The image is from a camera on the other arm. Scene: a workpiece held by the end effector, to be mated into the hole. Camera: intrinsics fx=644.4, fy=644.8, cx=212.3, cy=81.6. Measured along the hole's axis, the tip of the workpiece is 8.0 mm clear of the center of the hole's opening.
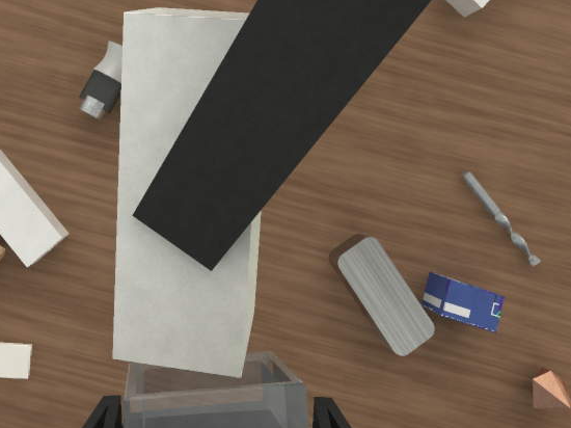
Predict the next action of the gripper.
Swing the workpiece's back end 5.4° left and 21.8° away from the camera, pivoting on its leading end. Turn it 14.9° counterclockwise, as seen from its back end. Move the workpiece 3.4 mm right and 5.4 mm away from the camera. Then guide it straight in.
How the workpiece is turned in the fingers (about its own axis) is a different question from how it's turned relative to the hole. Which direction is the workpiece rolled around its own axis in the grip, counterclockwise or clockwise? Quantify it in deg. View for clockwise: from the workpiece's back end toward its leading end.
Counterclockwise, 1.3°
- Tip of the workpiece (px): x=188, y=334
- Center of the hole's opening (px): x=207, y=371
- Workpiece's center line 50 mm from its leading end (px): x=201, y=83
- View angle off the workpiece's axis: 59.7°
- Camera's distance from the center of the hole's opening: 14.3 cm
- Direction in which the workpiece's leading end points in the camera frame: [-0.05, 0.99, 0.15]
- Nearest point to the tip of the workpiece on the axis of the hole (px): x=205, y=329
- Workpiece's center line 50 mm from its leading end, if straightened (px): x=177, y=85
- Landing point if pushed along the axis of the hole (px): x=190, y=378
